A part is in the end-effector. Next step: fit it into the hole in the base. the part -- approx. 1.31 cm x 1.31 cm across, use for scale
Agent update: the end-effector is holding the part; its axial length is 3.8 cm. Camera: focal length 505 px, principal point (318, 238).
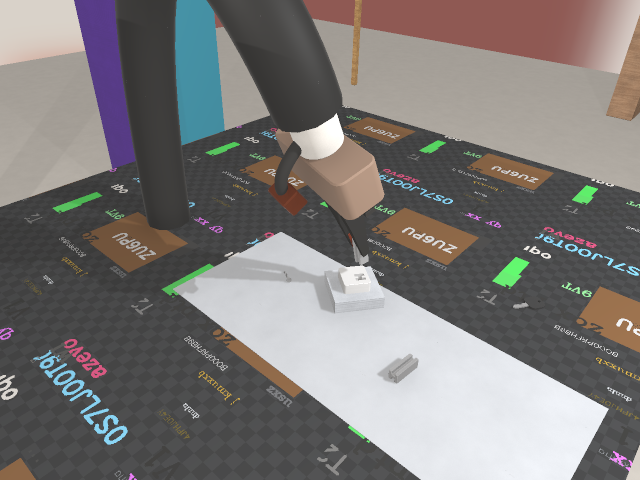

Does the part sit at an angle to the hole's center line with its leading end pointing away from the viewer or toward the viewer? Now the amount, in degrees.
Hard to tell from this view: somewhere between 8.0° toward and 23.0° away. A closer look or another angle would help.

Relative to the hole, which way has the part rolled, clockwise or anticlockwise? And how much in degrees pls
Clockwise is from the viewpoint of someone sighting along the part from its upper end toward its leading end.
Can't tell exactly from this view: somewhere between 4.0° clockwise and 36.0° anticlockwise. A closer look or another angle would help.

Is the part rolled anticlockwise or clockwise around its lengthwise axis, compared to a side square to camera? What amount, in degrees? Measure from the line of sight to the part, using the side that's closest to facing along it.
Unclear from this view: probably between 0.0° and 40.0° anticlockwise. I'd look again from closer, or from another side.

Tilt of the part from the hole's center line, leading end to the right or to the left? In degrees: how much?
Can't tell exactly from this view: probably between 0.0° and 30.0° right. I'd look again from closer, or from another side.

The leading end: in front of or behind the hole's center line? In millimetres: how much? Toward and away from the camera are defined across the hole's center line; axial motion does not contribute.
Hard to tell from this view: probably between 4 mm in front and 6 mm behind. A closer look or another angle would help.
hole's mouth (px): (359, 276)
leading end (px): (361, 261)
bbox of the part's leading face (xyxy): [355, 258, 368, 264]
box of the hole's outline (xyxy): [353, 273, 366, 280]
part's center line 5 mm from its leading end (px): (361, 258)
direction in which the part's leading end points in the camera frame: [0.15, 0.85, 0.51]
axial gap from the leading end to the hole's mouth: 23 mm
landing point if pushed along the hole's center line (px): (360, 275)
